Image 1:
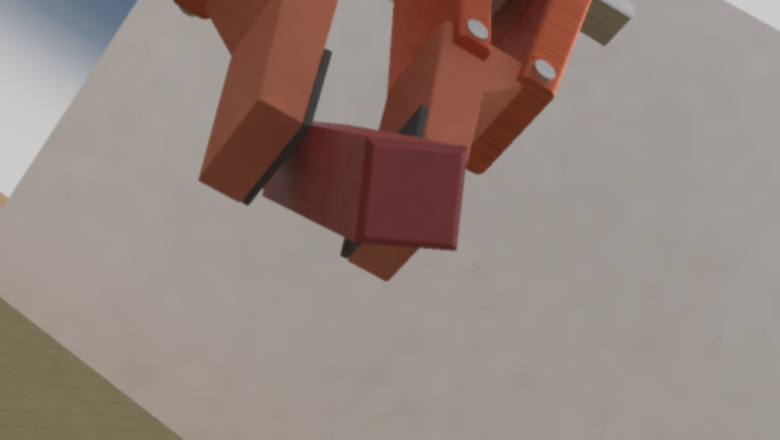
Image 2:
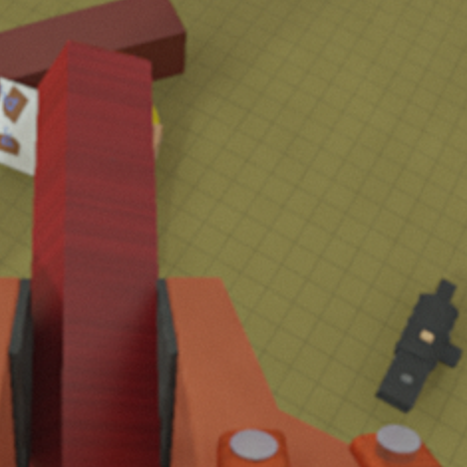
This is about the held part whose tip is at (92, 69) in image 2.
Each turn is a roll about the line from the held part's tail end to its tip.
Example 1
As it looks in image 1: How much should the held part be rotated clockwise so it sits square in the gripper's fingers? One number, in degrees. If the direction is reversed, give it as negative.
23
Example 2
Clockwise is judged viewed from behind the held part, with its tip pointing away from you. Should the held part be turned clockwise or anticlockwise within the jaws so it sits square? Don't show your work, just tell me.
Anticlockwise
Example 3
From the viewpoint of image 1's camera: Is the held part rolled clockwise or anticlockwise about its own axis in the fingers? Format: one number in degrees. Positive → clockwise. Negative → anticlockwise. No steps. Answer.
-23
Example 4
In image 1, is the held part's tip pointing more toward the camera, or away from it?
Toward
